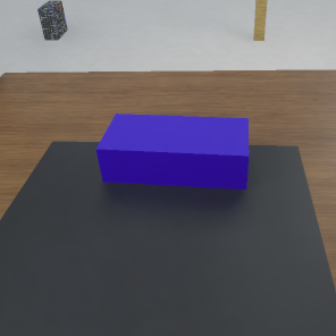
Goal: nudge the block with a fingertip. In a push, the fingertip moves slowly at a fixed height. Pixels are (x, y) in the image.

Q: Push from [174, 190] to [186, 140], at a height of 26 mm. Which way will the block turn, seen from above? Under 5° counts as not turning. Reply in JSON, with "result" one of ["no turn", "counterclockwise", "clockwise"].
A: {"result": "counterclockwise"}
